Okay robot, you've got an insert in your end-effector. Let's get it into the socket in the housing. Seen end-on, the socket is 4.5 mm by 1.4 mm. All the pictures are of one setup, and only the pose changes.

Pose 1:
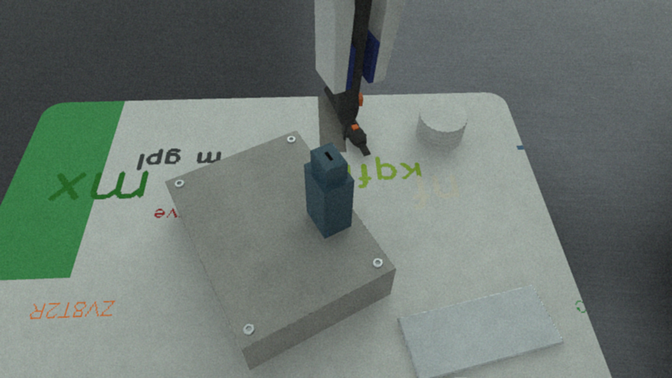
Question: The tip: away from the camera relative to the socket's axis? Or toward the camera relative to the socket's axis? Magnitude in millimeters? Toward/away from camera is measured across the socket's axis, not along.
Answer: away, 4.8 mm
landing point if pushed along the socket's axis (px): (343, 147)
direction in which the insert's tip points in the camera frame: [-0.08, 0.61, 0.79]

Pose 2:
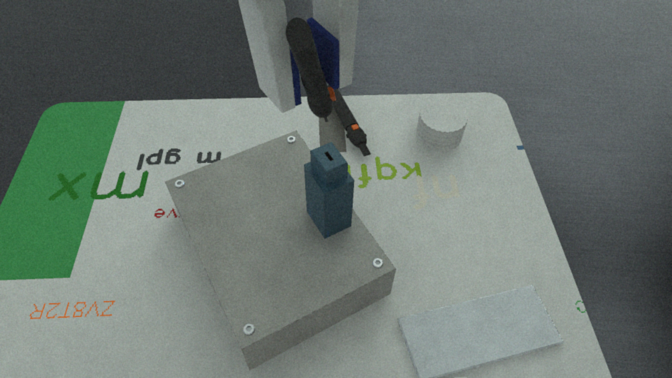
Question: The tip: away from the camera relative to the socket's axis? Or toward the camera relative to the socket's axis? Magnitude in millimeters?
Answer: toward, 0.4 mm
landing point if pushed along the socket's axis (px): (325, 157)
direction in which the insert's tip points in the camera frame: [0.08, 0.17, 0.98]

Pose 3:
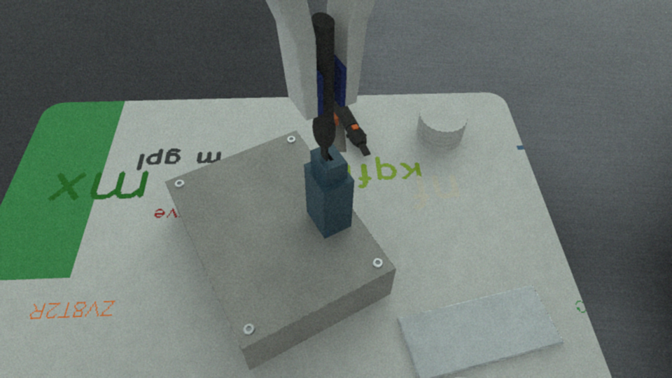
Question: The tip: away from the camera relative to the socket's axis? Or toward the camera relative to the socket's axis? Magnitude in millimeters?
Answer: toward, 0.9 mm
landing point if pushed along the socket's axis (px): (324, 158)
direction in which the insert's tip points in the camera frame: [-0.01, 0.61, 0.79]

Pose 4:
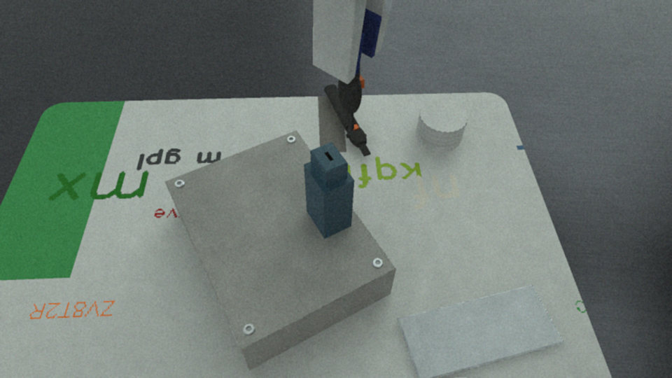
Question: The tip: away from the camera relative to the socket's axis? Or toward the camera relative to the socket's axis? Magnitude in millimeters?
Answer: away, 3.8 mm
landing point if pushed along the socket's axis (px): (349, 149)
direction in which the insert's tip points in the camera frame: [0.03, 0.67, 0.74]
